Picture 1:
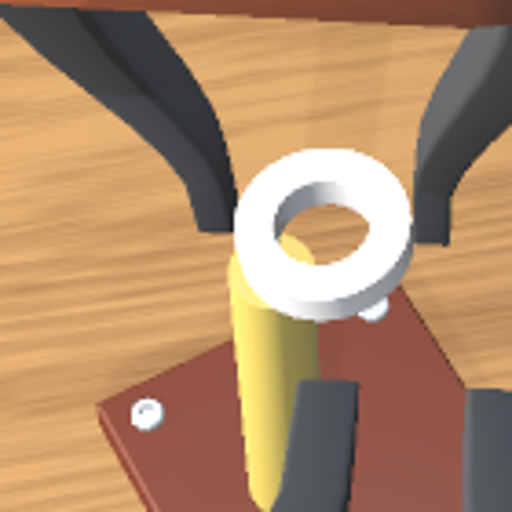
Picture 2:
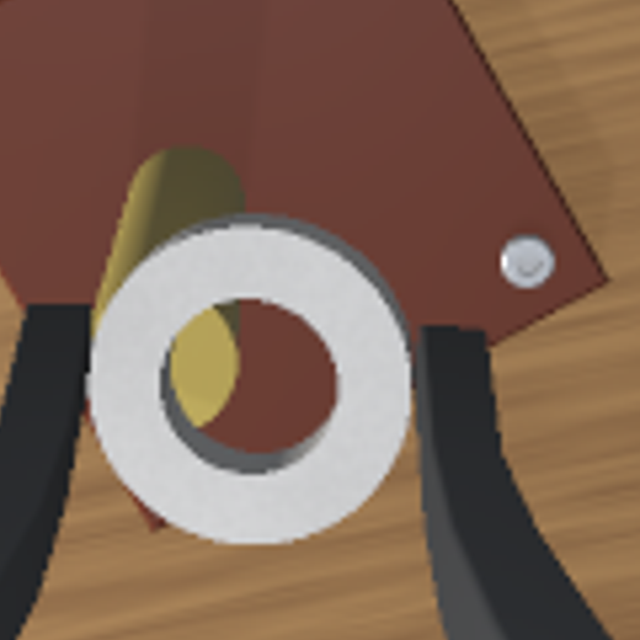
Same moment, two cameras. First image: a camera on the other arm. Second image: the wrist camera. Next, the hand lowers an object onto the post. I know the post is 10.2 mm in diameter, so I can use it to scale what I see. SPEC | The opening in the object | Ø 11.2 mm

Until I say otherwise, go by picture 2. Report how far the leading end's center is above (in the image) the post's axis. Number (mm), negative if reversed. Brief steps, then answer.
Leading end at (257, 368), post at (159, 362)
Gap along the axis ≈ 4.8 mm
Pushed straight on, it lands at (257, 351)
Its miss has a component of 11.6 px toward the top of the picture
Scale that way ≈ 14.86 px/mm
Offset = 11.6 / 14.86 = 0.8 mm
Answer: 0.8
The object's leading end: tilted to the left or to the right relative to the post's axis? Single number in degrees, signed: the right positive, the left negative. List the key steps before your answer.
Leading end at (257, 368)
10 mm back along its center line: (240, 406)
If it were straight, that would be at (256, 407)
The difference has a component of 16.2 px to the left
At about 16.56 px/mm, that's 16.2 / 16.56 = 1.0 mm
Its tail end leans asin(1.0 / 10) = 6° that way, so its leading end points to the right
Answer: 6
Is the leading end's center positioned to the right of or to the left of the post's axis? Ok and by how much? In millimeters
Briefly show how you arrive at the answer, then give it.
Leading end at (257, 368), post at (159, 362)
Gap along the axis ≈ 4.8 mm
Pushed straight on, it lands at (257, 351)
Its miss has a component of 98.1 px to the right
Scale that way ≈ 15.2 px/mm
Offset = 98.1 / 15.2 = 6.5 mm
Answer: right, 6.5 mm
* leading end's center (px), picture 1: (326, 245)
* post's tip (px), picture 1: (271, 270)
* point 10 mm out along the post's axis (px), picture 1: (268, 227)
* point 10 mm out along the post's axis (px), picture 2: (153, 400)
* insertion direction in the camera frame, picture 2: [0.00, -0.13, 0.99]
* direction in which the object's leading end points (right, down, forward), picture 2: [0.10, -0.12, 0.99]
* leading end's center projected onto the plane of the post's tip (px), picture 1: (327, 265)
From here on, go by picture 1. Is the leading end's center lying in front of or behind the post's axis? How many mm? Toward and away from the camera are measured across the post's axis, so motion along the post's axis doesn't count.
behind, 0.3 mm
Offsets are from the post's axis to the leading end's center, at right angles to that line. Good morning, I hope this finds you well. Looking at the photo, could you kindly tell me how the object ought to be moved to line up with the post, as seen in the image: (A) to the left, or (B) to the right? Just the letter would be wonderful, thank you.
A
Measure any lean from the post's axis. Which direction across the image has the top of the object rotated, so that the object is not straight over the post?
Left
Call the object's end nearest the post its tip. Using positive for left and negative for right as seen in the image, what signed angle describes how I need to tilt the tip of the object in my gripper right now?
6°
